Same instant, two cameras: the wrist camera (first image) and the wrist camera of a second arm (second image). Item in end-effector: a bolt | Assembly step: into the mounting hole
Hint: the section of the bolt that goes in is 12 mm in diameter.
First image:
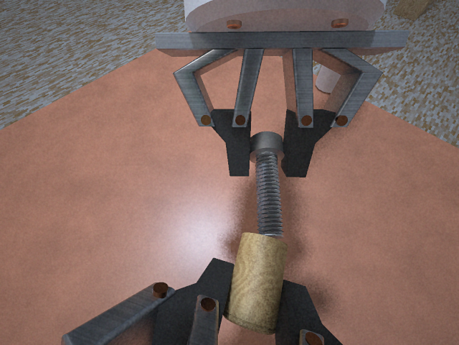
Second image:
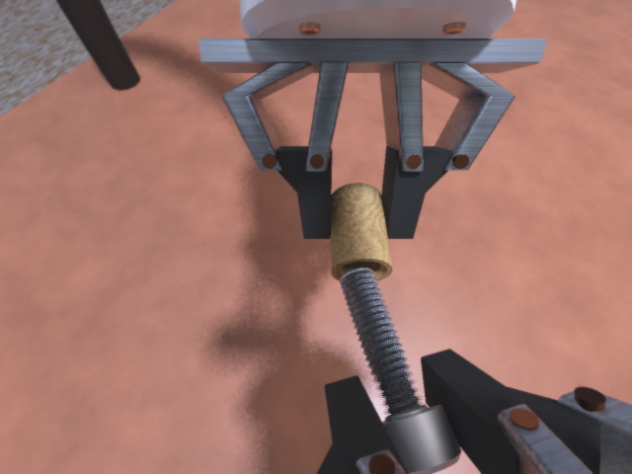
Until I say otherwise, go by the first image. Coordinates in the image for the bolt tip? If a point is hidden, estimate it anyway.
[270, 237]

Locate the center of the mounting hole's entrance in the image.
[264, 240]

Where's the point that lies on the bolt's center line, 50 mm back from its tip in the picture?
[265, 142]

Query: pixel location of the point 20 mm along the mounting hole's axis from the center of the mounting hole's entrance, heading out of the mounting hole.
[272, 199]

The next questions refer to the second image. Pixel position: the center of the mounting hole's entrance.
[361, 272]

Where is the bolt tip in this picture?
[355, 275]

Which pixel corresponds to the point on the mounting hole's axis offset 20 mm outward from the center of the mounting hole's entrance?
[367, 332]

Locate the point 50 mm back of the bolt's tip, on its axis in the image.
[422, 458]

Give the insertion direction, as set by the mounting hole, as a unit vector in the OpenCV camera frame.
[0.00, -0.85, 0.52]

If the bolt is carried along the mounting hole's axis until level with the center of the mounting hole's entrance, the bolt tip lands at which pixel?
[355, 271]

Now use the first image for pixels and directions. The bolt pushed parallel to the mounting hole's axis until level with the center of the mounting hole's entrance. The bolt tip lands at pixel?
[269, 241]

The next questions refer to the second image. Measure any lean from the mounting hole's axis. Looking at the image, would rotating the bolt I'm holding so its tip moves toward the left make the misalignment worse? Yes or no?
Yes

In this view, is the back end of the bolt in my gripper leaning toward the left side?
No
